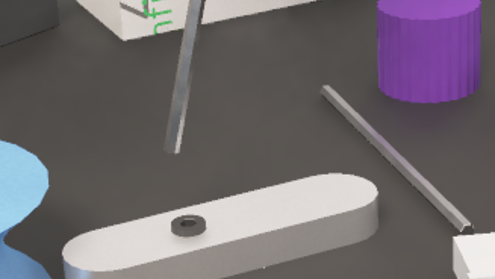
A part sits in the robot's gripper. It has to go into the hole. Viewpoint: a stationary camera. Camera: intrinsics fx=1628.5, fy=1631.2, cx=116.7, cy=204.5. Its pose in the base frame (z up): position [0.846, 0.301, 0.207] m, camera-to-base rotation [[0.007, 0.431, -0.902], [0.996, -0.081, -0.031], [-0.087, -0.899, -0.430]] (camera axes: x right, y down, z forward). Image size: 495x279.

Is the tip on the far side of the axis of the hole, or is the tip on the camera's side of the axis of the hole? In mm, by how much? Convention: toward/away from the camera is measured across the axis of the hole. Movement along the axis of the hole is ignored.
8 mm to the far side

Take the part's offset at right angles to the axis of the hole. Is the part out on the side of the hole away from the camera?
Yes

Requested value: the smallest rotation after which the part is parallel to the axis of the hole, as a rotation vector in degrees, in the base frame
[14, 6, 0]

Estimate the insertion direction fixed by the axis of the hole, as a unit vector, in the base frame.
[0.00, 0.00, -1.00]

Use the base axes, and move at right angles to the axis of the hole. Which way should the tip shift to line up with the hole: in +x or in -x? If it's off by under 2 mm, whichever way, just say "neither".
+x

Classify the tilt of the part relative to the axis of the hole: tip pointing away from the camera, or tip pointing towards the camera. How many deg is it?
6 degrees towards

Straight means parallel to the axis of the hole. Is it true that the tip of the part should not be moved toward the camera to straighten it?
Yes

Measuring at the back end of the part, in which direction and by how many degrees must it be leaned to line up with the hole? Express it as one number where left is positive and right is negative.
+14°

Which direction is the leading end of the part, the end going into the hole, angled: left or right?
left

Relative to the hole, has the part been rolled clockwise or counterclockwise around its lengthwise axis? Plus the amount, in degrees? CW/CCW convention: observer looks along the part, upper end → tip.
Unclear from this view: probably between 37 degrees clockwise and 8 degrees counterclockwise. A closer look or another angle would help.

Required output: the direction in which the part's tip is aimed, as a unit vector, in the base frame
[0.10, -0.24, -0.97]

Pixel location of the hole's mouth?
[188, 222]

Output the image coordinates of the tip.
[171, 152]

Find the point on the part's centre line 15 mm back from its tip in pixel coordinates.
[184, 76]

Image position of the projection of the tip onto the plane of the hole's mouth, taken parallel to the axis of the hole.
[175, 206]

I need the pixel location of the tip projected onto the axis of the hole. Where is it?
[184, 167]

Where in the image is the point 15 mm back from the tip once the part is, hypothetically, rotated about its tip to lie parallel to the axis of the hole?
[165, 78]
